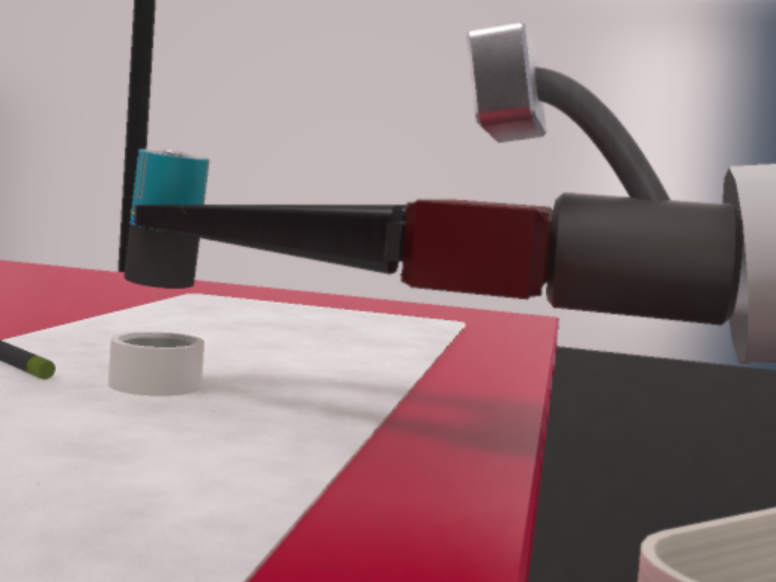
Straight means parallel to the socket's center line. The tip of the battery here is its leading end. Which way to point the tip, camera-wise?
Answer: Toward the camera.
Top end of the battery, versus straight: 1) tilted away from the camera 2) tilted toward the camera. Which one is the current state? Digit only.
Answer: 2
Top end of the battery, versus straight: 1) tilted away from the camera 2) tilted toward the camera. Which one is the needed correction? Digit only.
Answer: 1
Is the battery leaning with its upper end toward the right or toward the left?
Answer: Its upper end is leaning toward the right.
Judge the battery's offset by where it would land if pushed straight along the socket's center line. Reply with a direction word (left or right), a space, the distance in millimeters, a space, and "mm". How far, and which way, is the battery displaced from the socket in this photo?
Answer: left 1 mm
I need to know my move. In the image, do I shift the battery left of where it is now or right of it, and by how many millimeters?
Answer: Right of it, 1 mm
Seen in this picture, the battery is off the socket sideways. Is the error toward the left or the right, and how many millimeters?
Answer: Toward the left, 1 mm
